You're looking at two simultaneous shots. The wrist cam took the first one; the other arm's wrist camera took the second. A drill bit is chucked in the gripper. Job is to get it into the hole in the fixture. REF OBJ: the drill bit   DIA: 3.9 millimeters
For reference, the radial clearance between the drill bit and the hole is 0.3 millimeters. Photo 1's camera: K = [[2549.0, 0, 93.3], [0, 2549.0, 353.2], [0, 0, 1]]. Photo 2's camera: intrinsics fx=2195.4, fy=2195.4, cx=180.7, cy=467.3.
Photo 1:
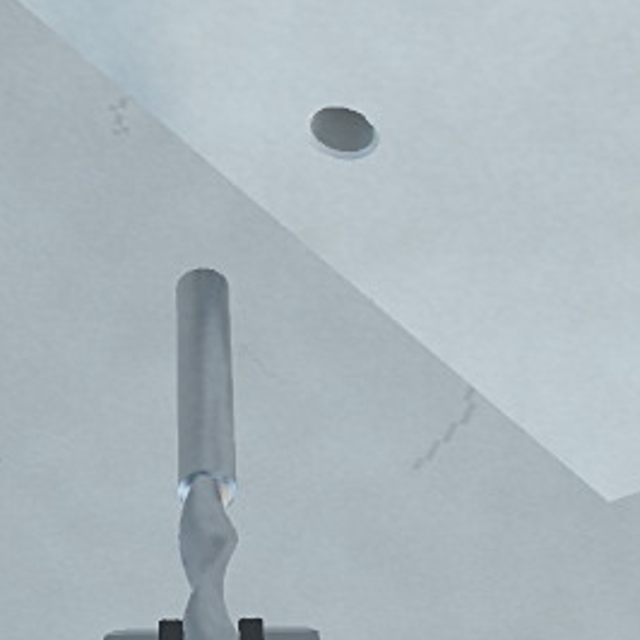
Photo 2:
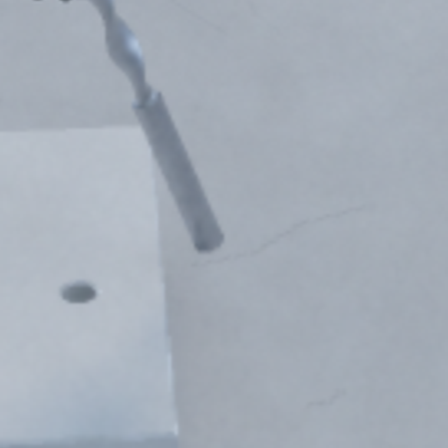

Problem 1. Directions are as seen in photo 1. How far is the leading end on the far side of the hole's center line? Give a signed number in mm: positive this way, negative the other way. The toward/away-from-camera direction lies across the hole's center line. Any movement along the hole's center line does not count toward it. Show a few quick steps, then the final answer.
Photo 1: leading end at (202, 286), hole at (341, 133)
Photo 2: leading end at (211, 245), hole at (79, 291)
Let g be the gap along the axis, d the offset away from photo 1's camera, and s the offset to the right in photo 1
s ≈ -6.2 mm
In photo 1 it looks 13.6 mm out along the axis: 0.75 g + 0.67 d + 0.02 s = 13.6
In photo 2 it looks 17.3 mm across the axis (right is positive): 0.83 d - 0.55 s = 17.3
Solving: g = 3.3 mm, d = 16.7 mm
=> 16.7
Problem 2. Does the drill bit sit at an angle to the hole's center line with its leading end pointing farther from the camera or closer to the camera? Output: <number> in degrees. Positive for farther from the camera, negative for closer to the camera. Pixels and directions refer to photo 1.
16
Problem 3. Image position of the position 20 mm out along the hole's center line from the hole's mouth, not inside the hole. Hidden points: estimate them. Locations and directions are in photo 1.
(276, 356)
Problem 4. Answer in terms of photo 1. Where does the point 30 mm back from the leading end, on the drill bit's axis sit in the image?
(209, 568)
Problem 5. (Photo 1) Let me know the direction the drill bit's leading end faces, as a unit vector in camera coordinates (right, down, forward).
[0.02, -0.63, 0.78]
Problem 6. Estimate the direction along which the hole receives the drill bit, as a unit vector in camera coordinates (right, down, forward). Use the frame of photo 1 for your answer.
[0.27, -0.77, 0.58]
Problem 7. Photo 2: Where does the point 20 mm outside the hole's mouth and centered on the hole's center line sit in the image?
(71, 155)
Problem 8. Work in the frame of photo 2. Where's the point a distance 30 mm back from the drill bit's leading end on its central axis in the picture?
(123, 49)
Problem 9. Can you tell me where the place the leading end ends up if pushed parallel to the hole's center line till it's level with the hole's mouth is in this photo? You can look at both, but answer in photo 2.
(211, 267)
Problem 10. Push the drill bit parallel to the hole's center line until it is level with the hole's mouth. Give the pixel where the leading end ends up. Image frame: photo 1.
(213, 251)
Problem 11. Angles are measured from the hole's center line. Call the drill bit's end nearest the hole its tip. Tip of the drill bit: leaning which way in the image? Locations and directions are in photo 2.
Right
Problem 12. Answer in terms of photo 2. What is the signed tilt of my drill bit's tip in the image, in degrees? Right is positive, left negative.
20°
